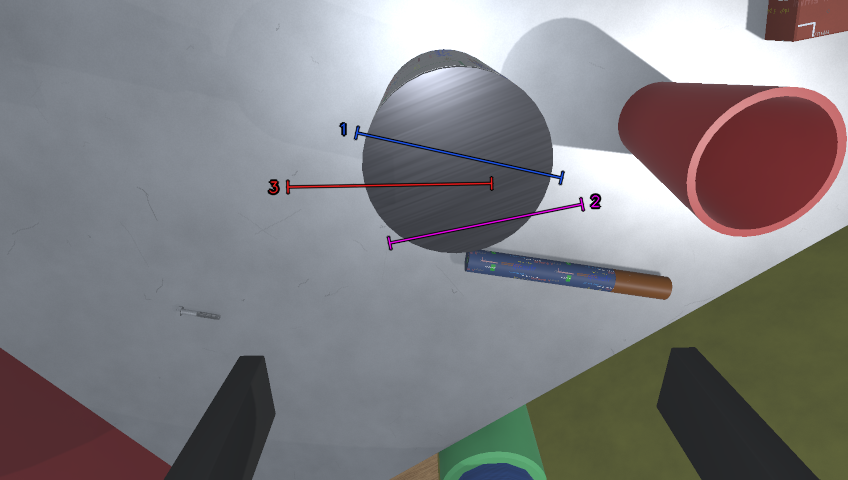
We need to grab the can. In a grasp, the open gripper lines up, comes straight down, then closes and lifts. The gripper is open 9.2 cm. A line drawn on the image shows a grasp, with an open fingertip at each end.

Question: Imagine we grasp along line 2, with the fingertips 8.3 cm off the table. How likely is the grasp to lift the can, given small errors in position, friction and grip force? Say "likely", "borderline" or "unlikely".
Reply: unlikely
